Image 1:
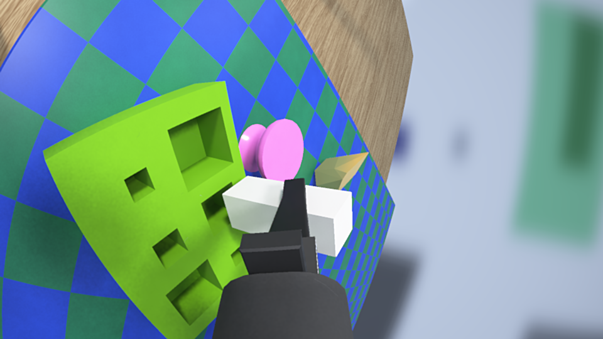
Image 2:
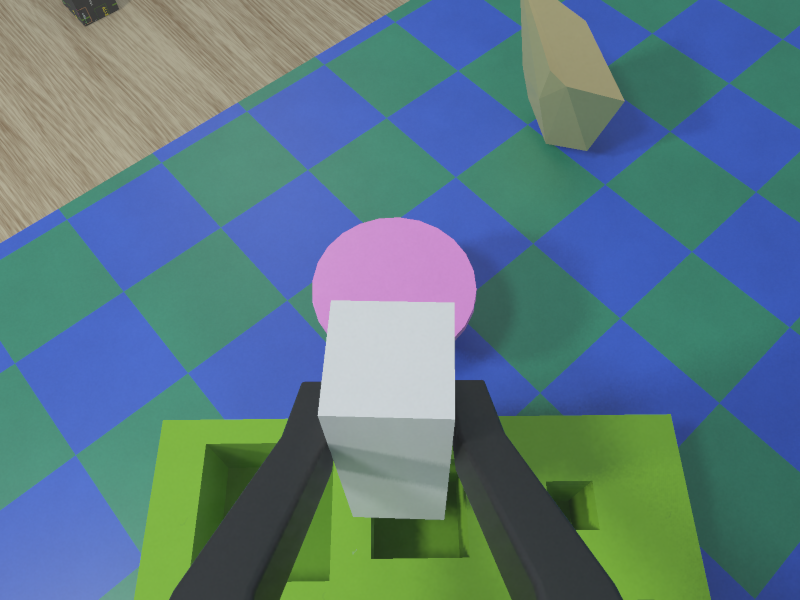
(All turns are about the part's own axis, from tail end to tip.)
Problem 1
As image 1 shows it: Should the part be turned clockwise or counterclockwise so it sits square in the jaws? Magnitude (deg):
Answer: 3.1° counterclockwise

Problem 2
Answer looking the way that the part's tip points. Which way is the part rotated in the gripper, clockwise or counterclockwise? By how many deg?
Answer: 3.1° clockwise

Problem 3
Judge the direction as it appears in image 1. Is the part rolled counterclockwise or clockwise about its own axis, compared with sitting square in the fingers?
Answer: Clockwise
